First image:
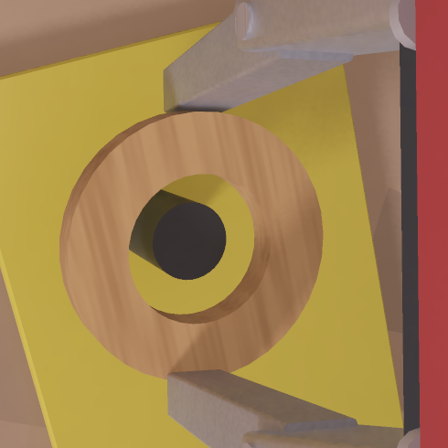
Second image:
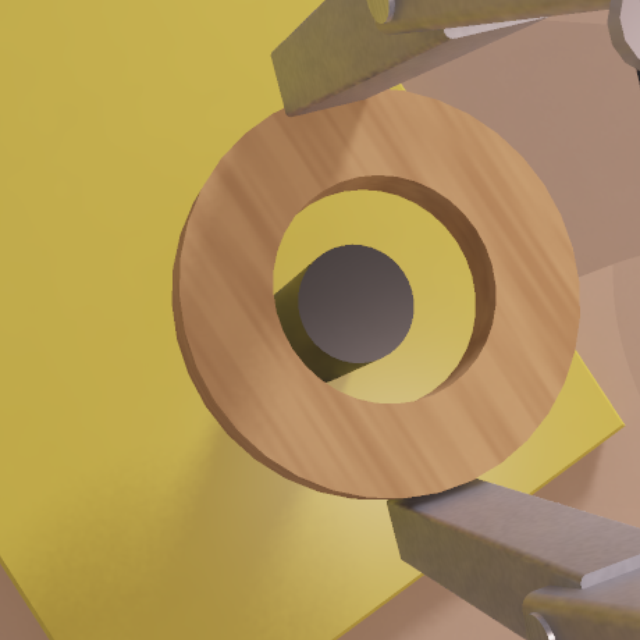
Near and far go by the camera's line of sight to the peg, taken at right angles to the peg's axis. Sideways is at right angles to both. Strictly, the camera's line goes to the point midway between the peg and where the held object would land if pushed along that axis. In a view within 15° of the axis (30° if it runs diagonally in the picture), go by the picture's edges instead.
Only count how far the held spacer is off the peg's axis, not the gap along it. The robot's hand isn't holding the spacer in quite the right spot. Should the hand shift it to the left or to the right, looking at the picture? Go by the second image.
It should shift it to the left.

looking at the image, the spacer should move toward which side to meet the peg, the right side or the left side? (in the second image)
the left side
